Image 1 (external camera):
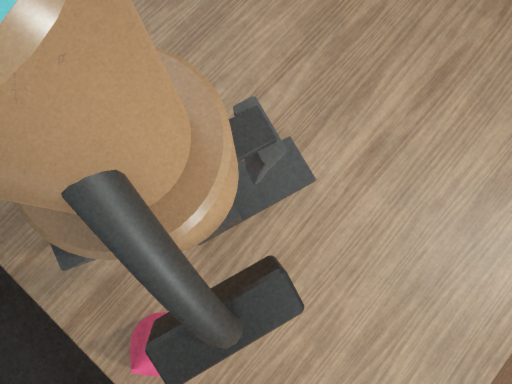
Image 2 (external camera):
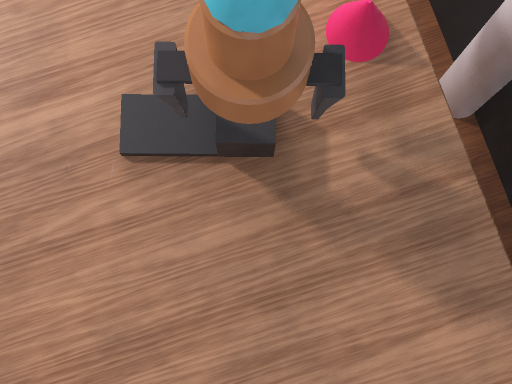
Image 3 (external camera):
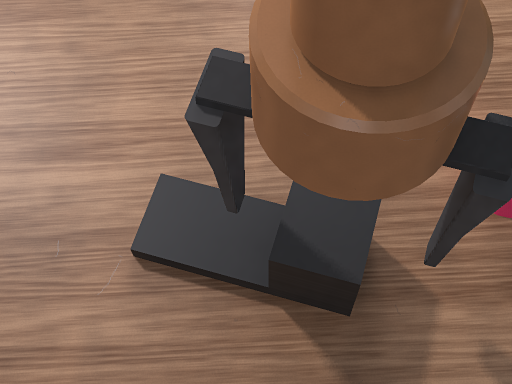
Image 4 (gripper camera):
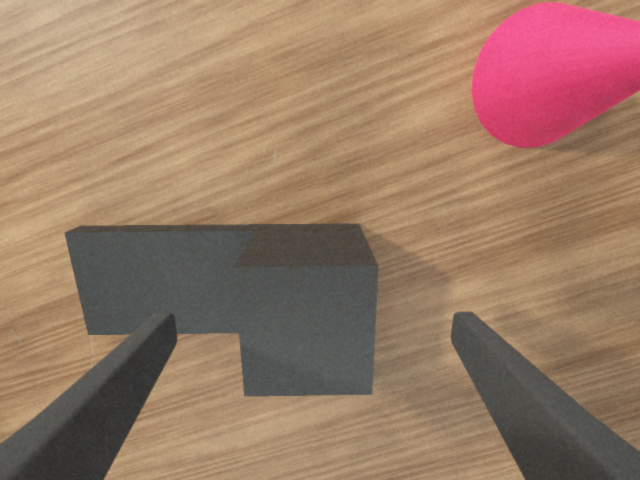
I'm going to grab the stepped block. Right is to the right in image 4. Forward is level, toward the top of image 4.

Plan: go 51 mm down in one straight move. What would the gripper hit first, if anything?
The stepped block
